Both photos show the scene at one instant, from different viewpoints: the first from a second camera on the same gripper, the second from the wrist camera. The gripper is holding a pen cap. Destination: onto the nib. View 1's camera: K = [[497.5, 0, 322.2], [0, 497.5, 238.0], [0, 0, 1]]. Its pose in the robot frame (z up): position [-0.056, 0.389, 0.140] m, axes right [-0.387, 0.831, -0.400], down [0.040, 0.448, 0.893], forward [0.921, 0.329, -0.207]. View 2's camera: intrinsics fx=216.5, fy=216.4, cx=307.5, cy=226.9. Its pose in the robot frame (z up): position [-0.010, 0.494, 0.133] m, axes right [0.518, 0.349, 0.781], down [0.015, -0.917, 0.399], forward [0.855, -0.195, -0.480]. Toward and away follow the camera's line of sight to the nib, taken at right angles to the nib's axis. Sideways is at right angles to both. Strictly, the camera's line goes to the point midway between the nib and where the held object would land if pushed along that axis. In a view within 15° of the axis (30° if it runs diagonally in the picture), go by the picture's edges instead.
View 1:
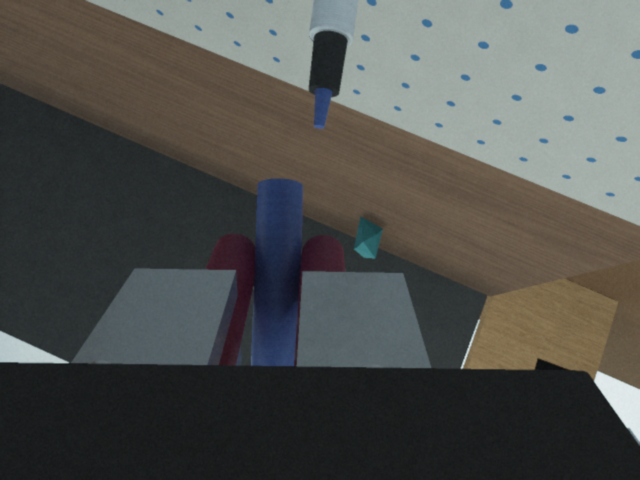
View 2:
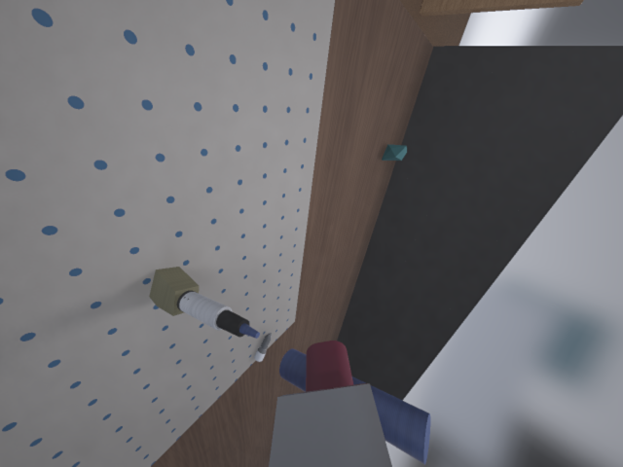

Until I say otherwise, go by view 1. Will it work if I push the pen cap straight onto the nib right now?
No. Tilt the pen cap's back end 6° left and 4° away from the camera, pivoting on its leading end. Shift the pen cap 8.1 mm right. Then push it straight on.
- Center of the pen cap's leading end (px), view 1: (280, 184)
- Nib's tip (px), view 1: (319, 126)
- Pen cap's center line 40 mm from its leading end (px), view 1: (275, 338)
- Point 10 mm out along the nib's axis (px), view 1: (314, 162)
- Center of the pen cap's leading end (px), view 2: (288, 363)
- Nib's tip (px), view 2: (257, 335)
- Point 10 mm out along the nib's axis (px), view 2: (273, 343)
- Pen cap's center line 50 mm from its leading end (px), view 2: (409, 427)
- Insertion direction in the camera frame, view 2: [-0.85, -0.10, 0.52]
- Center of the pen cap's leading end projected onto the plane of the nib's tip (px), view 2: (260, 348)
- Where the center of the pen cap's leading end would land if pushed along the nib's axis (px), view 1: (289, 122)
